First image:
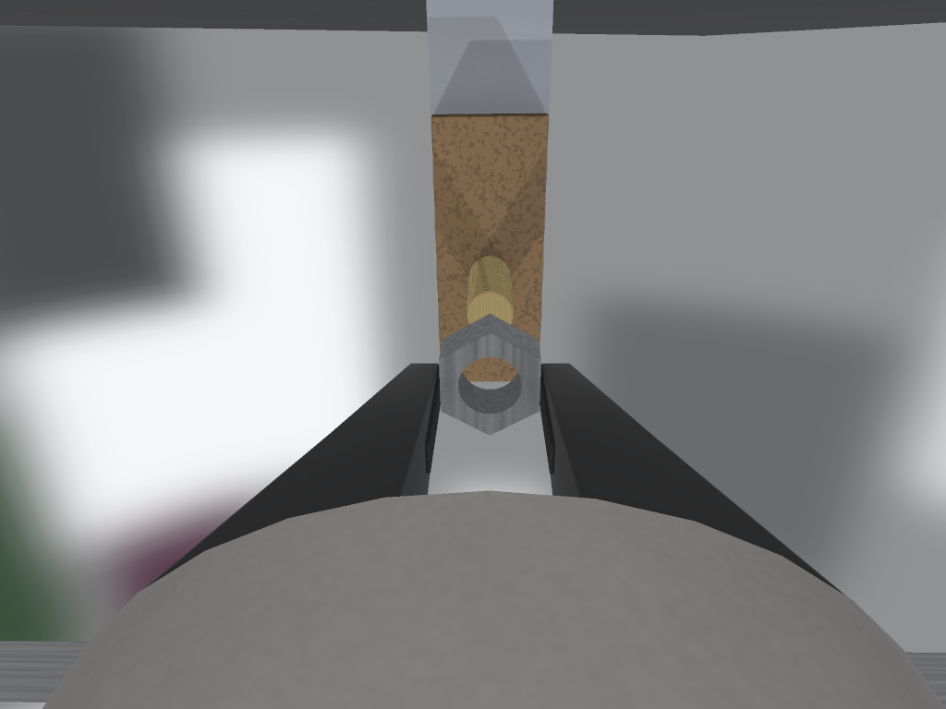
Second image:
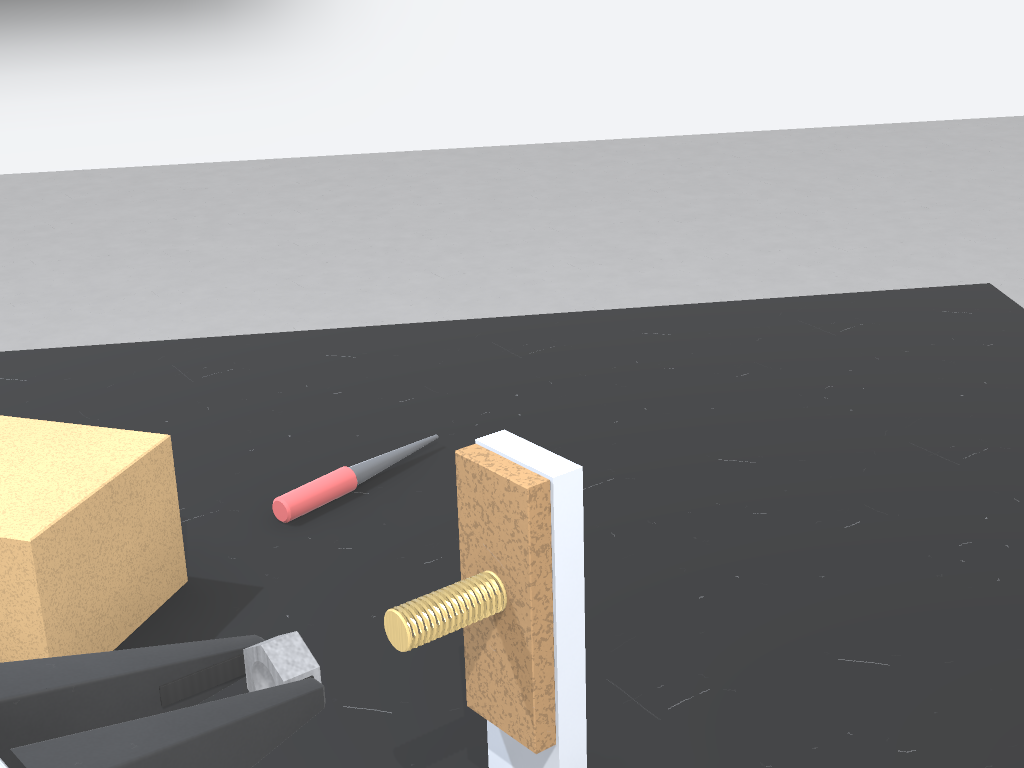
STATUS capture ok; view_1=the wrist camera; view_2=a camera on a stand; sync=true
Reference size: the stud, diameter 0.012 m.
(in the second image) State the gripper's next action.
It's lined up and straight, so guide it straight on.
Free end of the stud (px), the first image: (490, 313)
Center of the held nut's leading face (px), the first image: (489, 363)
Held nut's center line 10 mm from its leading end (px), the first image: (489, 385)
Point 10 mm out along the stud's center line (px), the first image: (490, 329)
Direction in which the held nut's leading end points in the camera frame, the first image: [0.02, -0.42, 0.91]
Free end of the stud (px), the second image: (395, 631)
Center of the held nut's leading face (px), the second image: (301, 670)
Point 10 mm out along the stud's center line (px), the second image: (363, 644)
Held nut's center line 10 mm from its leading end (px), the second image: (265, 684)
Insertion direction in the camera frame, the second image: [0.78, -0.25, 0.57]
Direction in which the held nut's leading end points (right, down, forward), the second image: [0.78, -0.25, 0.57]
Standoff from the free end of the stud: 2.81 cm
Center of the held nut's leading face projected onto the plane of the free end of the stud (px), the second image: (395, 631)
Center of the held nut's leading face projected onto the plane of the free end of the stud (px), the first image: (489, 313)
